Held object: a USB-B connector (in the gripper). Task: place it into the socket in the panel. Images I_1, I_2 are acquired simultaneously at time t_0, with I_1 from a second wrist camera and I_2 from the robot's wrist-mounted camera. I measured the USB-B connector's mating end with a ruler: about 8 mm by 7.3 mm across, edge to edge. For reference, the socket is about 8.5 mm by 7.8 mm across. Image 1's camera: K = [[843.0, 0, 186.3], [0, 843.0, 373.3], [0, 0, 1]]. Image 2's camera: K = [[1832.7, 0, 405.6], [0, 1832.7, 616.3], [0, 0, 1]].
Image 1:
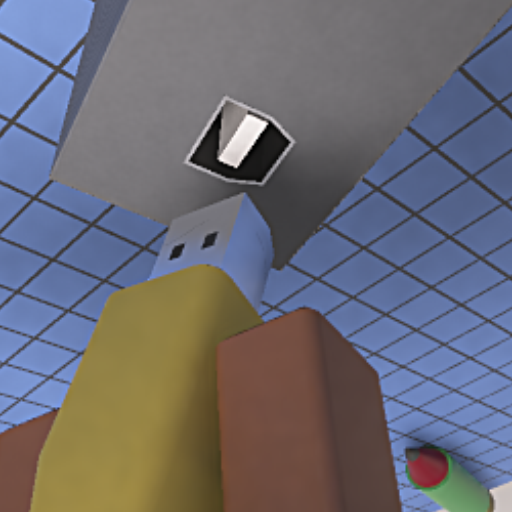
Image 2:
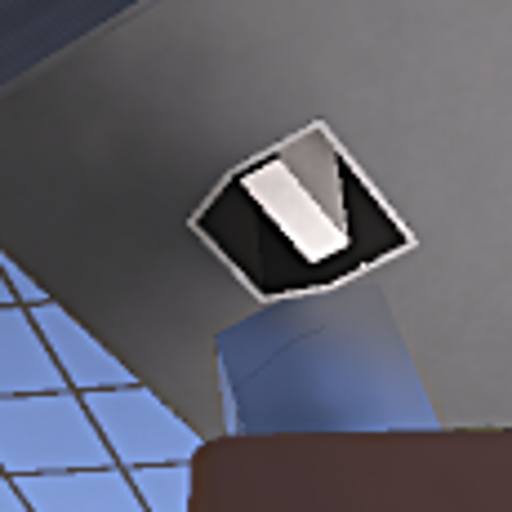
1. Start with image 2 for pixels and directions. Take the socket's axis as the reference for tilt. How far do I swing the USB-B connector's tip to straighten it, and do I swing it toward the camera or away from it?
5°, toward the camera

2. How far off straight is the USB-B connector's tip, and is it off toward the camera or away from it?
5°, away from the camera
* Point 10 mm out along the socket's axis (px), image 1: [236, 218]
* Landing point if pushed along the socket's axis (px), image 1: [235, 156]
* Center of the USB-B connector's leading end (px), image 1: [229, 233]

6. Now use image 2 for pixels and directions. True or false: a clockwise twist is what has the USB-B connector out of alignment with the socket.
True

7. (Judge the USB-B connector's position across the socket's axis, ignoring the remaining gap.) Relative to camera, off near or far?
Near

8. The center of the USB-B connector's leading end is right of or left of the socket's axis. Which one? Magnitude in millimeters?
0.6 mm left

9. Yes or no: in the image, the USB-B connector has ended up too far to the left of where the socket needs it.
Yes
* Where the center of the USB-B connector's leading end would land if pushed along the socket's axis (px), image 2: [281, 206]
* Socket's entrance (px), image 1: [241, 147]
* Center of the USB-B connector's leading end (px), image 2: [300, 366]
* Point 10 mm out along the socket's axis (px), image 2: [315, 371]
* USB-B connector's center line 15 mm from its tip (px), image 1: [189, 352]
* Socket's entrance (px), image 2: [297, 223]

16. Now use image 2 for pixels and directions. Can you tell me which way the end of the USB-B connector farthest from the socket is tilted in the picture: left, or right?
Right

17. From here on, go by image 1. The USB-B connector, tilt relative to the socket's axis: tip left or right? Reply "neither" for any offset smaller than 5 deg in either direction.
Right

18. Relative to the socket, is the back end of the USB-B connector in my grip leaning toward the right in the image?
No
